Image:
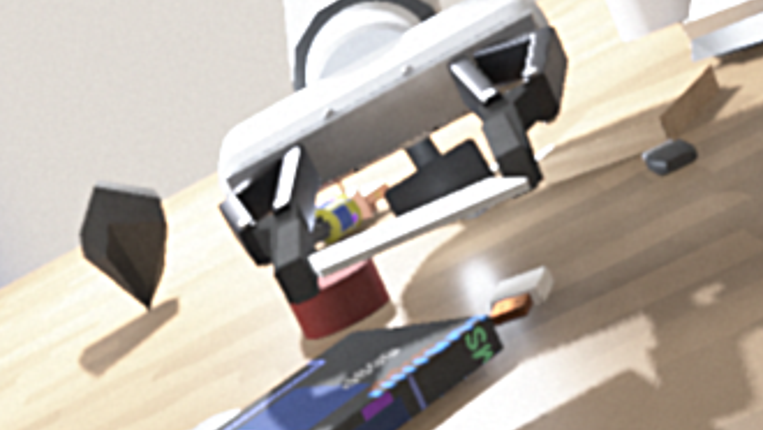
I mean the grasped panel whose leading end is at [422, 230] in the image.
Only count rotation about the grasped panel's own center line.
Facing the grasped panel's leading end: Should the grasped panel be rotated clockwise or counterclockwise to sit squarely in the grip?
counterclockwise

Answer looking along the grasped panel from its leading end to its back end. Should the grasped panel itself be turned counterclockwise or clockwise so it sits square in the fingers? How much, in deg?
counterclockwise, 4°

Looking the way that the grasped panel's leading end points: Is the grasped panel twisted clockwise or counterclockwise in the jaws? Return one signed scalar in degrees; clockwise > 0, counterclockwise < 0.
-4
